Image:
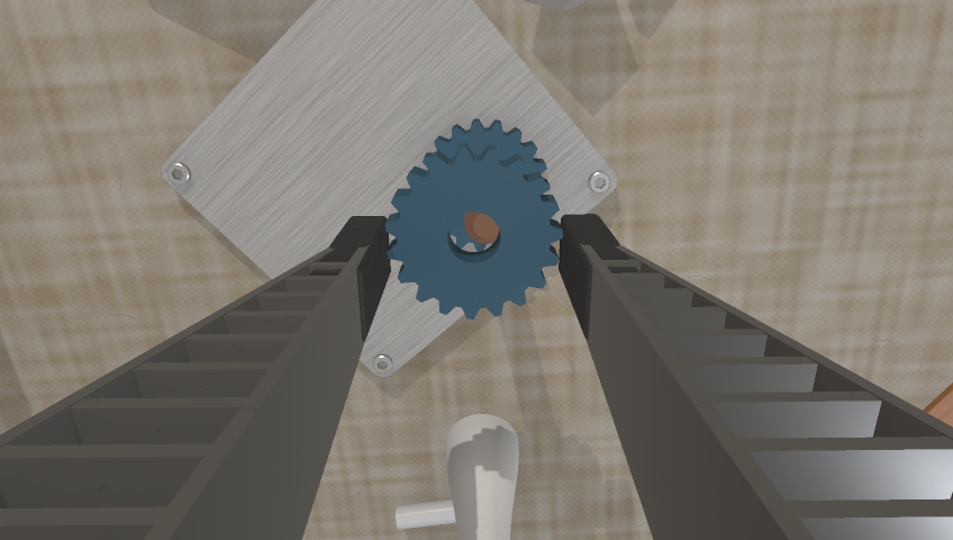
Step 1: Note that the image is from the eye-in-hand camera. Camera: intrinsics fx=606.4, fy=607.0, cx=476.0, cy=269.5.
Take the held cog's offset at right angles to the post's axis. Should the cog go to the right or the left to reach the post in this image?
The right
